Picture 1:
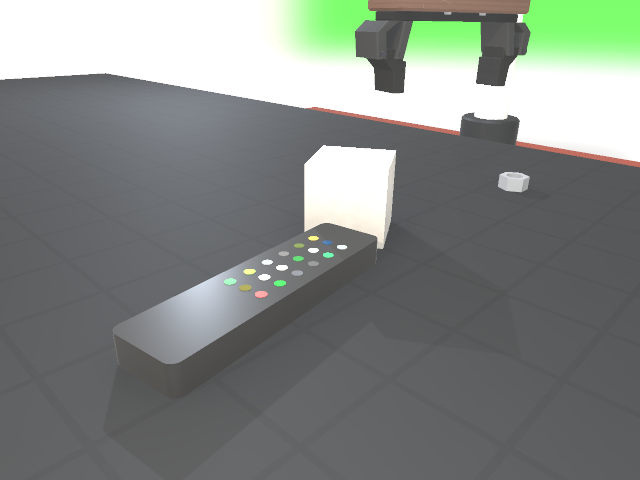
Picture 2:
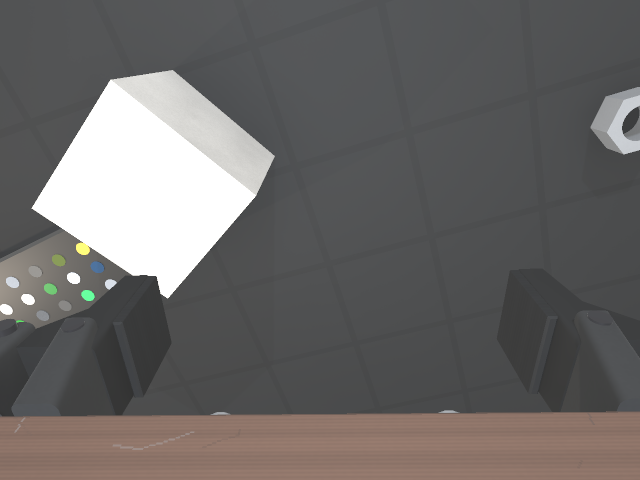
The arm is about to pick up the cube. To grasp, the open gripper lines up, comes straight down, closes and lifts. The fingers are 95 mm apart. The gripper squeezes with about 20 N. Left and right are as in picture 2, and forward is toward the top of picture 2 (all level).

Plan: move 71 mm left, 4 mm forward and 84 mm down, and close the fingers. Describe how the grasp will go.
It's held firmly, and lifts cleanly.
